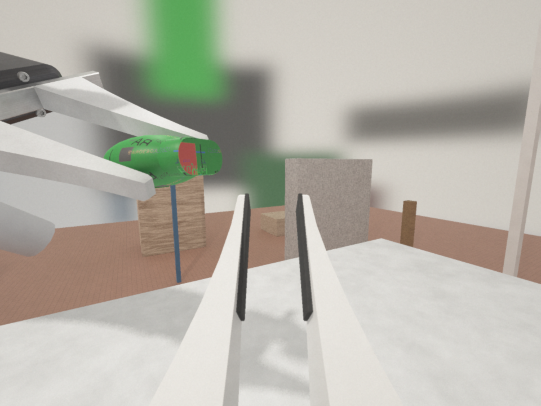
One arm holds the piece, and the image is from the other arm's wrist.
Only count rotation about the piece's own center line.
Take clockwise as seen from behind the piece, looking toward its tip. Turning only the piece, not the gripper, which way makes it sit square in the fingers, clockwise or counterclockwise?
clockwise
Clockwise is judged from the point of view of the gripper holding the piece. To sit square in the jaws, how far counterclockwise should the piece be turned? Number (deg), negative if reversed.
-27
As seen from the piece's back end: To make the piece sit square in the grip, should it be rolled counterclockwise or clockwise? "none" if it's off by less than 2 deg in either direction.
clockwise
